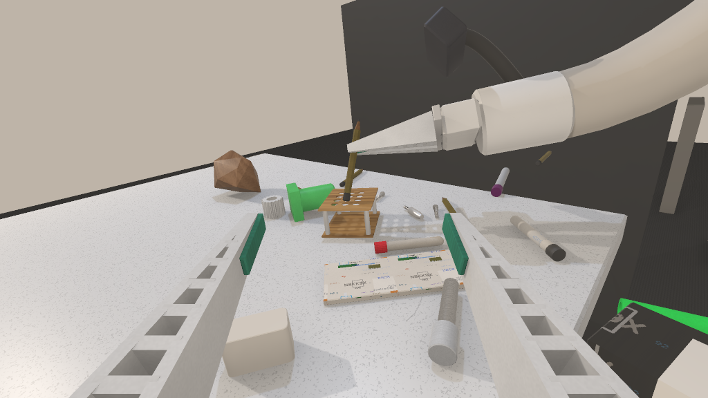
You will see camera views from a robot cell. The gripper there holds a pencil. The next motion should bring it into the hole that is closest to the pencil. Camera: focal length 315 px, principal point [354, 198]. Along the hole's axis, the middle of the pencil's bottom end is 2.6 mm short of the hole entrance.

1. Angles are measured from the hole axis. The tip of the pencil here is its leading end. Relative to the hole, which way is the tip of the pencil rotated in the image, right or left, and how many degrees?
Left, 15 degrees

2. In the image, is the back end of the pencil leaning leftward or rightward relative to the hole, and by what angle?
Rightward, 15°

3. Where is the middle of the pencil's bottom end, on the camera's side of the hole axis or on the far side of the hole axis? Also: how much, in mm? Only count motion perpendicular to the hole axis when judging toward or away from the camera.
Can't tell exactly from this view: probably between 4.0 mm to the camera's side and 8.0 mm to the far side. A closer look or another angle would help.

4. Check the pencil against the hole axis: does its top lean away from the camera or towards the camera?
away
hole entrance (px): [345, 203]
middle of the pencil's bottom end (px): [346, 201]
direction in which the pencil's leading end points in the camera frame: [-0.16, 0.99, -0.01]
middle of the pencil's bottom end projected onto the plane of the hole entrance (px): [346, 203]
